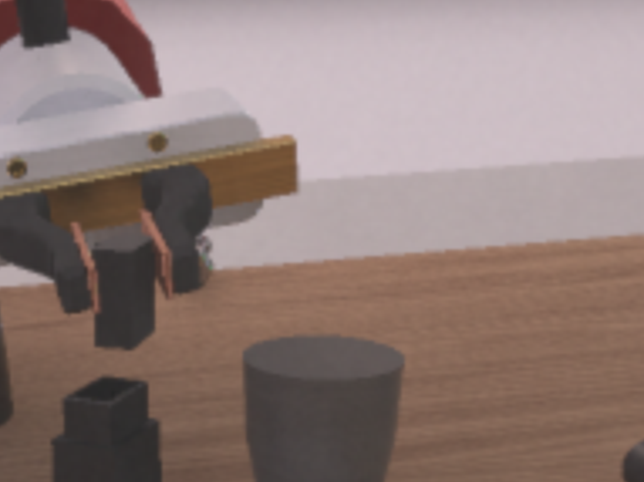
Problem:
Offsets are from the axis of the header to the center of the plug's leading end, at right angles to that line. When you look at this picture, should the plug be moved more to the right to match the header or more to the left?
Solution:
left
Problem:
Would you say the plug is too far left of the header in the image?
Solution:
No
